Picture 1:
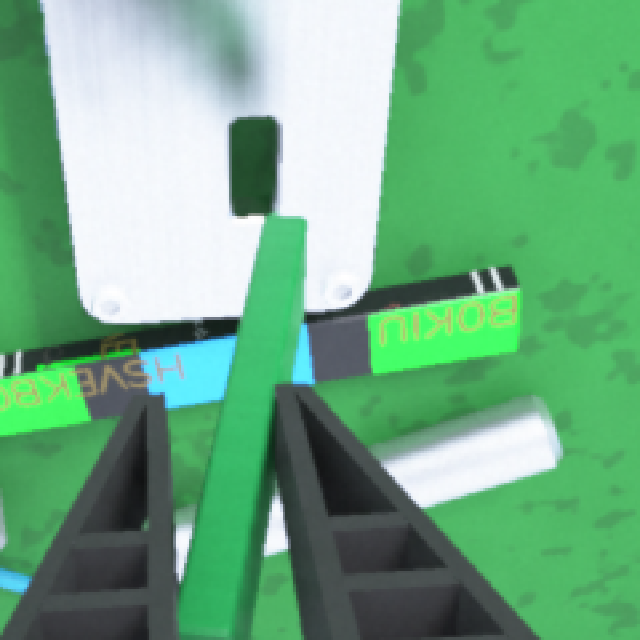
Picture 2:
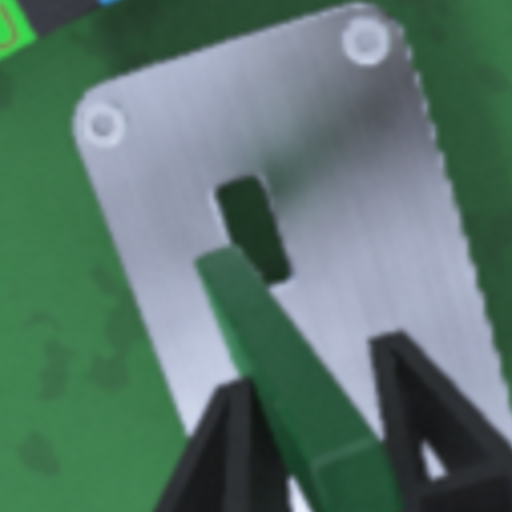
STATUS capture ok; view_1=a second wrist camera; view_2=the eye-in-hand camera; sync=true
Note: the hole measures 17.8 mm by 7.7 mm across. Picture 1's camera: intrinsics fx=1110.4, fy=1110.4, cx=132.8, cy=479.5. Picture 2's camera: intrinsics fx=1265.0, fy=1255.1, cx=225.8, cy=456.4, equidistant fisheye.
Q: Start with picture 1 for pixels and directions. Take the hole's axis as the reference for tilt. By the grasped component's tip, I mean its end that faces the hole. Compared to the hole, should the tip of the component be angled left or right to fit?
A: Left.
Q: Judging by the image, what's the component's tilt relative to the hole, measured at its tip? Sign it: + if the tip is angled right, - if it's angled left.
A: 12°
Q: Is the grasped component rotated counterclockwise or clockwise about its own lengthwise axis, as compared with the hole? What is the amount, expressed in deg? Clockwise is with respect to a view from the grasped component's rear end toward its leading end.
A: 1° counterclockwise
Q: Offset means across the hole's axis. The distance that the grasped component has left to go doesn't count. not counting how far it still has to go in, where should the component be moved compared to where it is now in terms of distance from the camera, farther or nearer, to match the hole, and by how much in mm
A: farther, 1.2 mm
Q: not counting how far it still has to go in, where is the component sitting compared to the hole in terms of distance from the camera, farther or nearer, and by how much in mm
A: nearer, 1.2 mm
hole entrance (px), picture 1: [253, 171]
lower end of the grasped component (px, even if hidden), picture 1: [285, 263]
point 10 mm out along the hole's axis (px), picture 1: [259, 206]
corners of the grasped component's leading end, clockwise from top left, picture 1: [267, 216], [303, 217], [301, 307], [267, 305]
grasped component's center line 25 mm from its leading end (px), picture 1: [262, 377]
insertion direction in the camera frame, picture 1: [-0.02, -0.72, 0.69]
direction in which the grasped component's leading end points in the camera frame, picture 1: [0.20, -0.71, 0.68]
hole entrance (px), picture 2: [253, 234]
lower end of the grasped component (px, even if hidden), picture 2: [234, 304]
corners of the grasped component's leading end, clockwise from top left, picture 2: [196, 259], [232, 246], [270, 348], [236, 362]
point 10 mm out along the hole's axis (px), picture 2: [250, 253]
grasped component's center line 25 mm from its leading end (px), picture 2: [269, 362]
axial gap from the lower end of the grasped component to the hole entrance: 27.4 mm
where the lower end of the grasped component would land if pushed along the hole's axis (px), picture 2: [245, 247]
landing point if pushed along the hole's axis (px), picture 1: [265, 161]
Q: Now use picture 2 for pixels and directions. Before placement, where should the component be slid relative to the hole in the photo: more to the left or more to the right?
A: It should be slid more to the right.
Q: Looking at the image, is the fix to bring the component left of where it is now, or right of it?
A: The fix is to bring it right.
